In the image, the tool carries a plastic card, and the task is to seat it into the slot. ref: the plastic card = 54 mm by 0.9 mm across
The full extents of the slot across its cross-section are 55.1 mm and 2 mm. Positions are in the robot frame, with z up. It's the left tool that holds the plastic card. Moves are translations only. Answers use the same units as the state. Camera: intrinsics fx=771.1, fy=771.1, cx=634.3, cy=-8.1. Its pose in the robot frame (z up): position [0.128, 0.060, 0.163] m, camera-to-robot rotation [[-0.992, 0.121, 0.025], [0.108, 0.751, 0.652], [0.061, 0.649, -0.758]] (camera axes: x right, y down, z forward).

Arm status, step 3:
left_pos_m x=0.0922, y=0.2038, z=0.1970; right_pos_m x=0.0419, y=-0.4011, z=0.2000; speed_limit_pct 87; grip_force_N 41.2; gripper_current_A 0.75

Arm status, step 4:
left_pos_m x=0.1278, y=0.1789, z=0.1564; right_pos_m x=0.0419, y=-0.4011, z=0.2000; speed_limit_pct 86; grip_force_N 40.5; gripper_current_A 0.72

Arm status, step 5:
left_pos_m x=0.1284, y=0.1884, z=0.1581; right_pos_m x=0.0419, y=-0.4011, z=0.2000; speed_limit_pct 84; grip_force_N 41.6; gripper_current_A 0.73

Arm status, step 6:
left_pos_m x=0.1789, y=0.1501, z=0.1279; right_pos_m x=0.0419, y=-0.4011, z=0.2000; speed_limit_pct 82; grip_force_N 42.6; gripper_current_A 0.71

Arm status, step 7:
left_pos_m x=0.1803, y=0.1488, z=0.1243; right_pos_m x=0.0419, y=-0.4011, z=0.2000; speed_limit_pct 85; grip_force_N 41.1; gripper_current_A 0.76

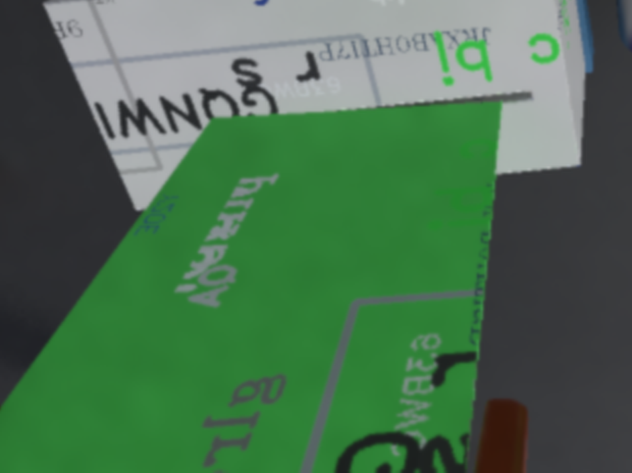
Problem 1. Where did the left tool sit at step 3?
x=0.0922, y=0.2038, z=0.1970
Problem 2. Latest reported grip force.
41.1 N
